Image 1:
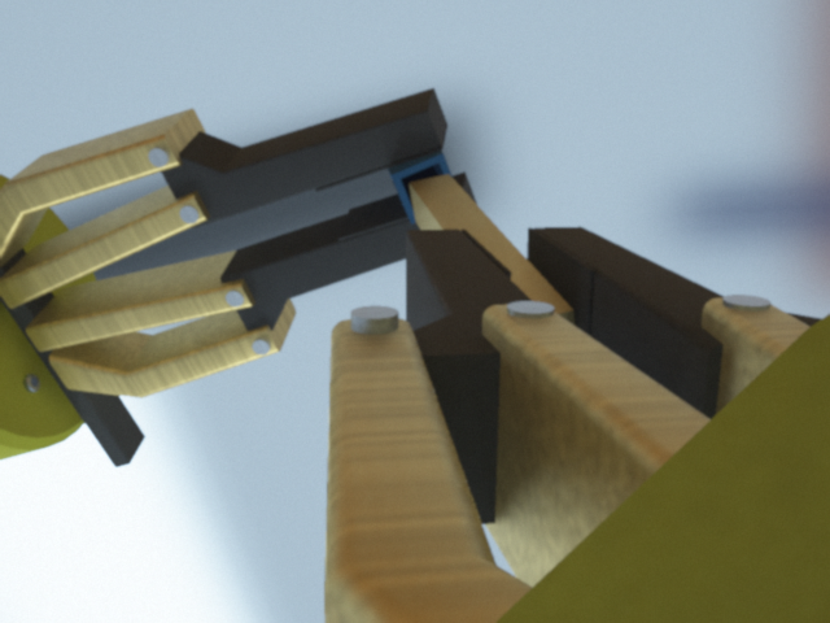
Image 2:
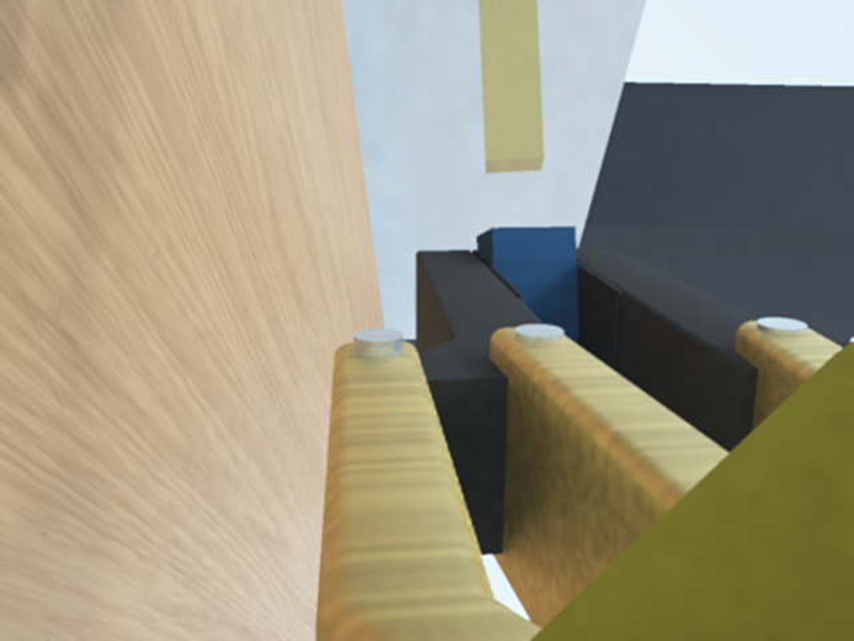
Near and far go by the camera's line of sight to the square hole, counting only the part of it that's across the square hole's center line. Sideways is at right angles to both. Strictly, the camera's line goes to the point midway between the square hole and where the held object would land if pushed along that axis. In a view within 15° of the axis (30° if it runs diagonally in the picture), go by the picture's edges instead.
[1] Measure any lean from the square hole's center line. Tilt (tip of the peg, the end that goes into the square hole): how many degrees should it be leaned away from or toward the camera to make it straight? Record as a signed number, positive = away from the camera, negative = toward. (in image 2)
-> 2.9°
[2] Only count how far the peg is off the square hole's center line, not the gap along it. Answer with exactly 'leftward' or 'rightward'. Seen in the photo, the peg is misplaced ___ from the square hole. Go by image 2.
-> leftward
